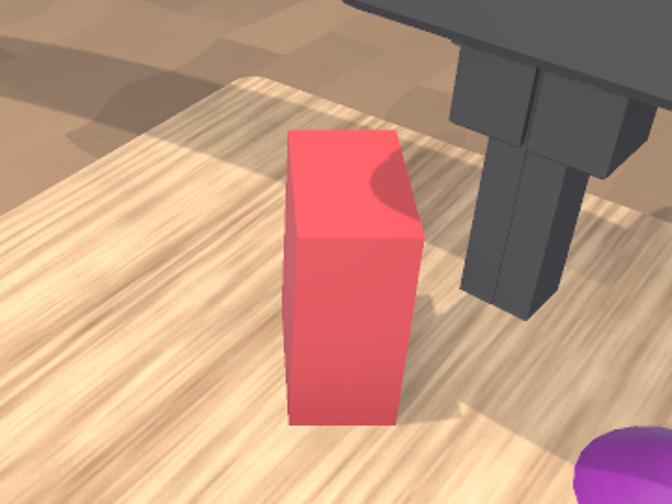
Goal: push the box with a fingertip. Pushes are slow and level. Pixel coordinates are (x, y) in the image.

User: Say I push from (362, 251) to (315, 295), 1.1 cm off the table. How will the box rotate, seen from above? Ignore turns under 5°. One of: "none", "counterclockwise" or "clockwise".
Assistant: counterclockwise
